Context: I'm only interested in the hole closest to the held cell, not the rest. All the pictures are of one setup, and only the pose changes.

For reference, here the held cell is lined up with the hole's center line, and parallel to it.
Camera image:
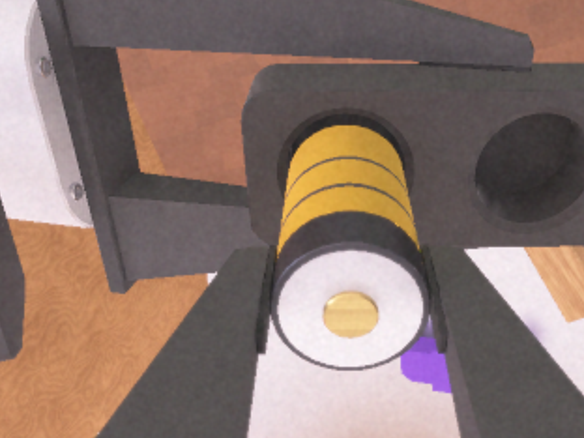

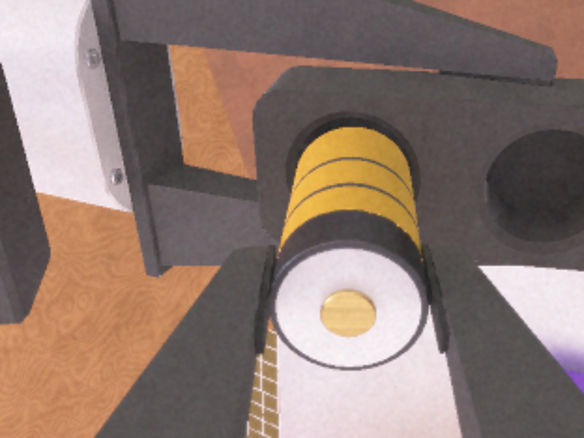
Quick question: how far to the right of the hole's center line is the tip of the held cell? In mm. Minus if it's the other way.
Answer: 0
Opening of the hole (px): (352, 178)
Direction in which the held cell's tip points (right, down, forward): [0.02, -0.55, 0.83]
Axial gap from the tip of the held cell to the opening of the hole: 3 mm
